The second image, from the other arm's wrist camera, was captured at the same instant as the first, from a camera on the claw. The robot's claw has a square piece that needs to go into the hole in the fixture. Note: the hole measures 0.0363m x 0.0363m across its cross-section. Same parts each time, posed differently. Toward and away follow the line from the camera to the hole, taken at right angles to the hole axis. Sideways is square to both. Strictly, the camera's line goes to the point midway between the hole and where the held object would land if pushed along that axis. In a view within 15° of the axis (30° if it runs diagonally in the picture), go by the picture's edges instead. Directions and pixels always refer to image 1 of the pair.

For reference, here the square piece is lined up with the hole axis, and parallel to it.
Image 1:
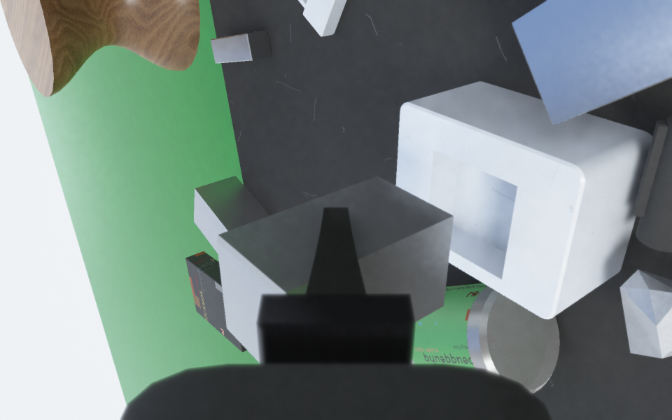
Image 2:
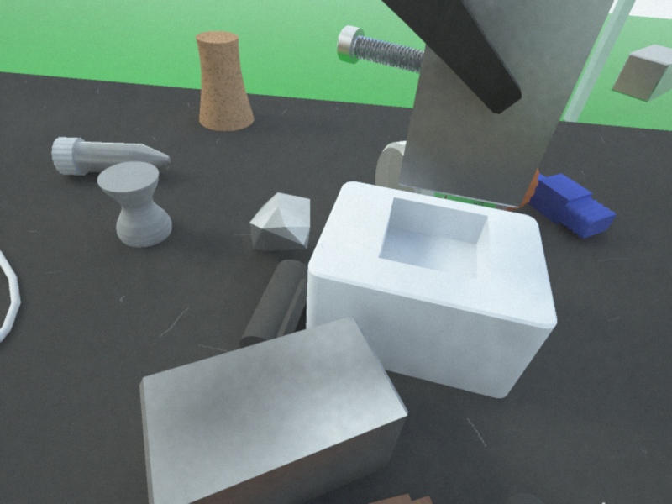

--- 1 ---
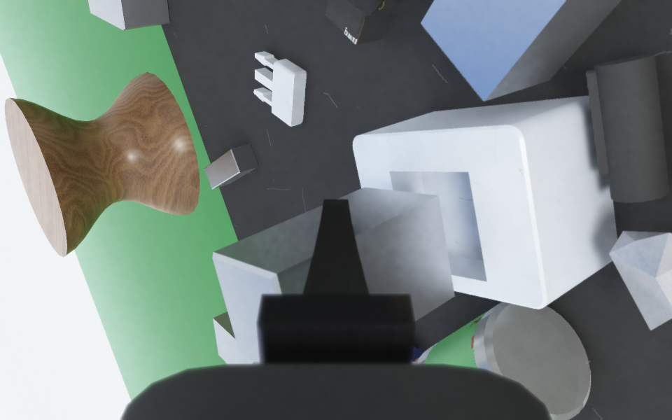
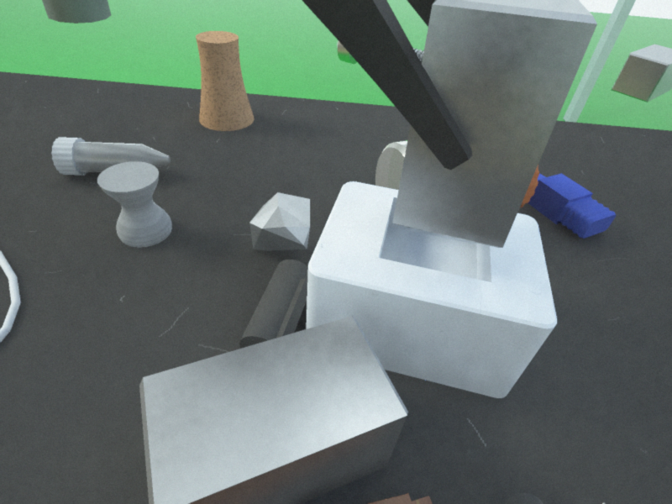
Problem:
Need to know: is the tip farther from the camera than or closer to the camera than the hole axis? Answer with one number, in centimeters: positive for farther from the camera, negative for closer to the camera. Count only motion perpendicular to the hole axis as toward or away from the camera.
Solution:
0.21

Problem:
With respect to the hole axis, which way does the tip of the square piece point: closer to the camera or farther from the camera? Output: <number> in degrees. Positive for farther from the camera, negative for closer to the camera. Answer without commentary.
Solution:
0

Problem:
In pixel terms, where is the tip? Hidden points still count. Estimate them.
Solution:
(410, 238)

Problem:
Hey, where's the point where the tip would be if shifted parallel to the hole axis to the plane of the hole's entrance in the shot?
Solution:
(432, 227)

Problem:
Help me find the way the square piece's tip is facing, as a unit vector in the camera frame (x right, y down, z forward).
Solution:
[0.76, -0.33, 0.56]

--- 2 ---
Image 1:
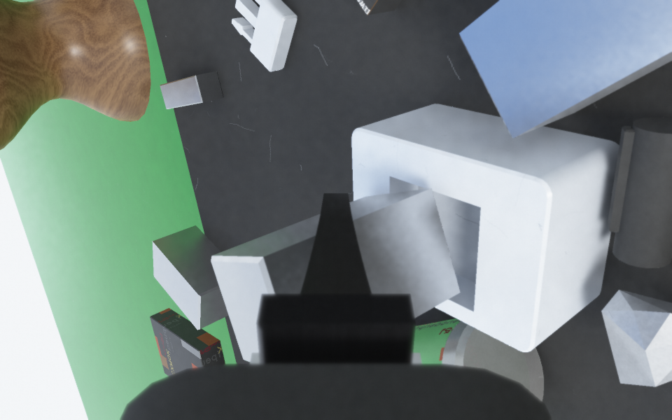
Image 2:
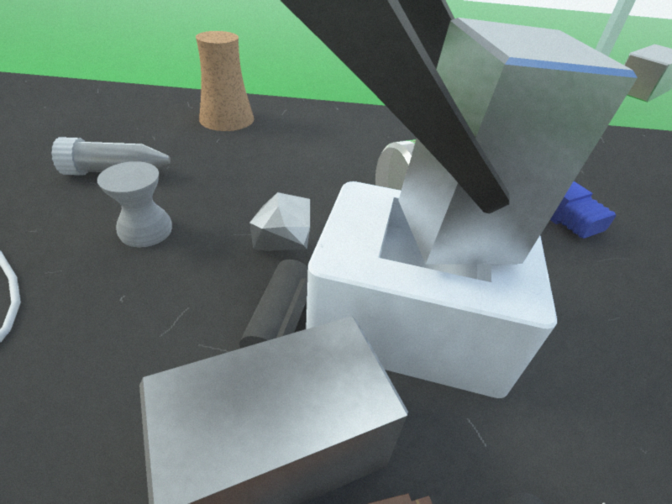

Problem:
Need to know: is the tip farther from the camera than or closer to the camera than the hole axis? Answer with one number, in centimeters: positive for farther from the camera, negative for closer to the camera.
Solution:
0.47

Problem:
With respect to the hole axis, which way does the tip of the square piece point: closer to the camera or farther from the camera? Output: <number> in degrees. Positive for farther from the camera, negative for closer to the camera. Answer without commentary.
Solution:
-3

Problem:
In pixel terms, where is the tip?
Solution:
(412, 240)

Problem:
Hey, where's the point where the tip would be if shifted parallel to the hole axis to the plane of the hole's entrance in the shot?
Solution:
(417, 238)

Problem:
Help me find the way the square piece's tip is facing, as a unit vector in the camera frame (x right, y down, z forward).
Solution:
[0.78, -0.30, 0.54]
